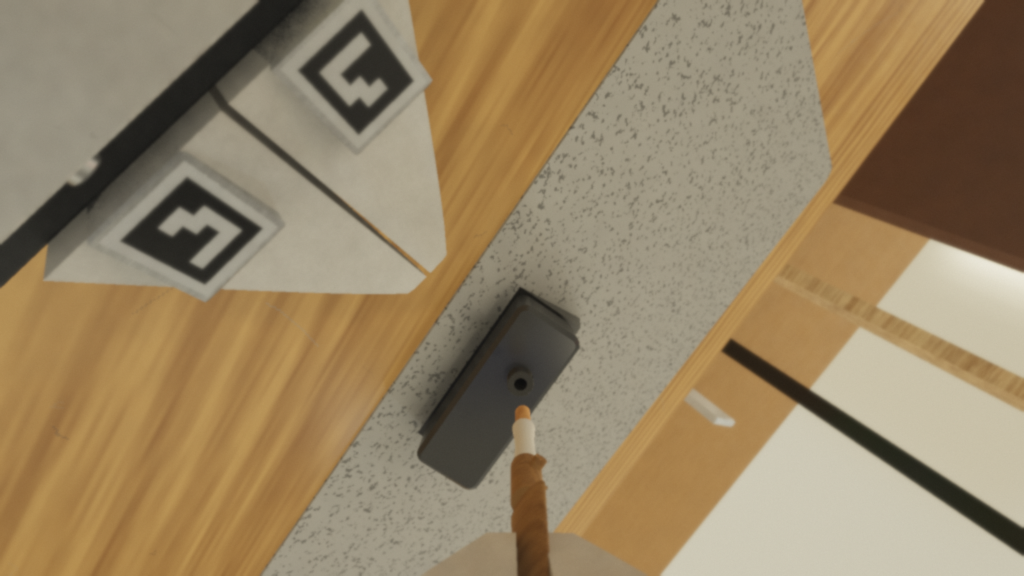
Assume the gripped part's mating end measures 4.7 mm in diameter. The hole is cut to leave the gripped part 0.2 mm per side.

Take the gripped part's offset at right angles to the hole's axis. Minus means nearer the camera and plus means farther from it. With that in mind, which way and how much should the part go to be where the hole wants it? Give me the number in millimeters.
+1.3 mm
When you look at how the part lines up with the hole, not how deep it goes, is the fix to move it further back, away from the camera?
Yes
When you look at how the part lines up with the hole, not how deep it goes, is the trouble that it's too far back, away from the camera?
No
